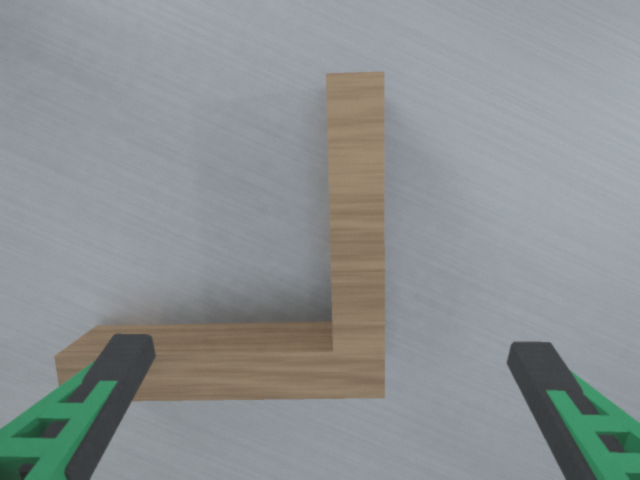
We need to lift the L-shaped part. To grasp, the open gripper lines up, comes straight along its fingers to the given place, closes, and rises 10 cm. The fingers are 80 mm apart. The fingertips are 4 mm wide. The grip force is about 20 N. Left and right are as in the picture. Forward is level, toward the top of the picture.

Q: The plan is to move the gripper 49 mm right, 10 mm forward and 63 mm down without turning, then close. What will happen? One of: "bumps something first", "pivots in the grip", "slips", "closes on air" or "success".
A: bumps something first
